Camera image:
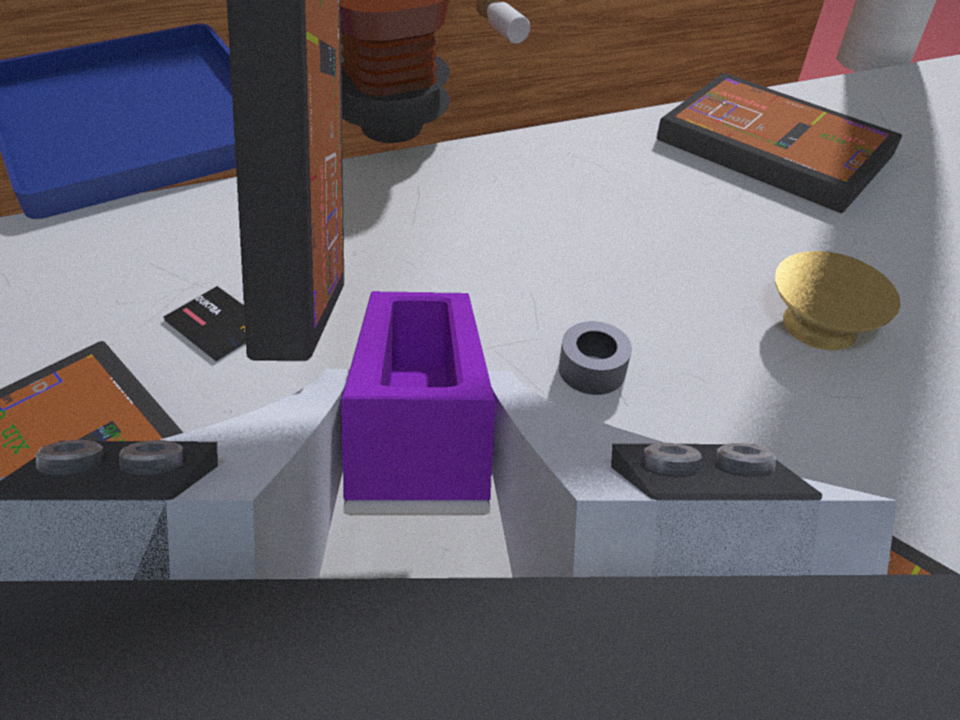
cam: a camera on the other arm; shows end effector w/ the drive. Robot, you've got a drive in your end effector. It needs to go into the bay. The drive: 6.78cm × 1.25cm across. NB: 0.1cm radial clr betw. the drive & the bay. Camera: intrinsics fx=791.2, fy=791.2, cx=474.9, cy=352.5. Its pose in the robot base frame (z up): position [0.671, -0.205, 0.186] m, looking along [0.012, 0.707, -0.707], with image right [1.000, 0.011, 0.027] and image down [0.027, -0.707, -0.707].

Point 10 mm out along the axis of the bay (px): (420,289)
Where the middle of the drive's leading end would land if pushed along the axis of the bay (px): (304,322)

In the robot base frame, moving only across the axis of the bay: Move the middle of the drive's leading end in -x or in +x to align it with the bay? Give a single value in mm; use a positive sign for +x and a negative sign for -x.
27
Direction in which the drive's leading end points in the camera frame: [-0.03, 0.95, 0.30]
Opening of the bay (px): (419,332)

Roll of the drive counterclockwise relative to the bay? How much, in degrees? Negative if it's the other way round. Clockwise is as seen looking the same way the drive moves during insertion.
-0.2
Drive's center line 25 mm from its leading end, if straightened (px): (300,207)
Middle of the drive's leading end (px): (303,316)
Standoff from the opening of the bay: 1 mm

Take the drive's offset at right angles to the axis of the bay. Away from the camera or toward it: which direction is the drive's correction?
Toward the camera.

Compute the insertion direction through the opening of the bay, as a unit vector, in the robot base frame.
[0.00, -0.46, -0.89]

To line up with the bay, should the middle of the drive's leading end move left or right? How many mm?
26 mm right

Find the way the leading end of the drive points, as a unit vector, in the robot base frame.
[0.00, -0.46, -0.89]

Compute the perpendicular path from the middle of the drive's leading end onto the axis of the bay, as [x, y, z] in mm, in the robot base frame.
[27.1, -5.1, 2.5]
